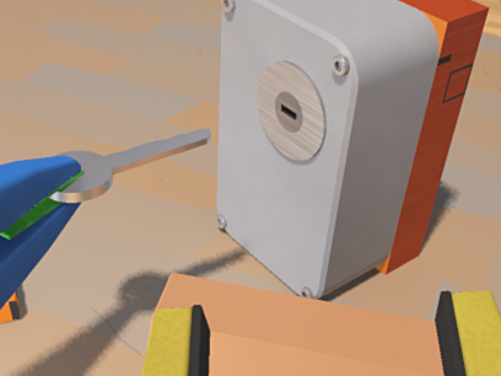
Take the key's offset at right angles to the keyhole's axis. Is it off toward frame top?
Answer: Yes
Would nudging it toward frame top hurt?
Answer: Yes
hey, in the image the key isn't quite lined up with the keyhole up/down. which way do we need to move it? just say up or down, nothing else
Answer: down
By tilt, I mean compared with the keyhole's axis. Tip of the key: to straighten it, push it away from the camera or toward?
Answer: Away
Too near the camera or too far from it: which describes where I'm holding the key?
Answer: Too far from it.
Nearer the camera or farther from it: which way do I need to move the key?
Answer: Nearer the camera.
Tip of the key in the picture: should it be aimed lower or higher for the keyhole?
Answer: higher
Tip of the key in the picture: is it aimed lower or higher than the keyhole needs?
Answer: lower
